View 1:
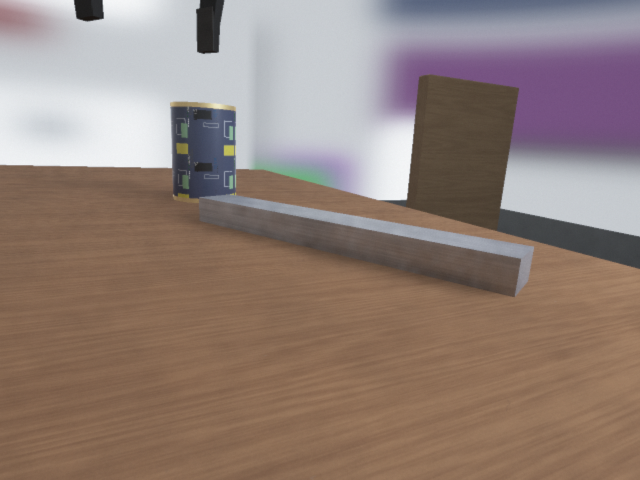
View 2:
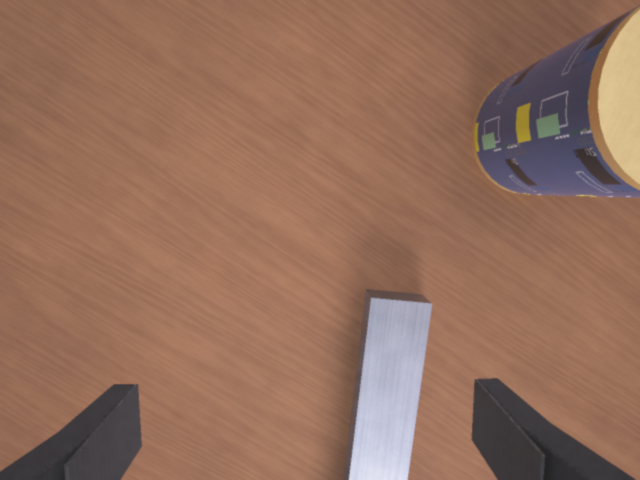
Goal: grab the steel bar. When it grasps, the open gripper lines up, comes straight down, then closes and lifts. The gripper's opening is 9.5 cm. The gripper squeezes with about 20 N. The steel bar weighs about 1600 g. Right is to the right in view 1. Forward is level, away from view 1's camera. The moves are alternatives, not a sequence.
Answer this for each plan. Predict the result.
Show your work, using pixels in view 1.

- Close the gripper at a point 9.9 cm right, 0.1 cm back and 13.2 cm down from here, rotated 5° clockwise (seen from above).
Open fingertips: (241, 226) and (317, 212)
Their height above the table: 1.2 cm
Way in: clear.
The fingers overlap it by 0.9 cm from their tips.
Width at the pads: 3.6 cm
Once gripped, the pads press on it head-on.
Weight: about 1600 g
Center of mass: (331, 231), 5.0 cm horizontally from the middle of where it's gripped
That's more twist than the pads can resist.
Answer: It swings in the fingers, since they grip too far from its center of mass.

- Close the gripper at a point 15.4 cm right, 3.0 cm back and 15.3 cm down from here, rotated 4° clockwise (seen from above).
Open fingertips: (315, 269) and (378, 244)
Their height above the table: -0.8 cm
Way in: a finger hits the table at (369, 233).
Answer: A finger hits the table on the way in.
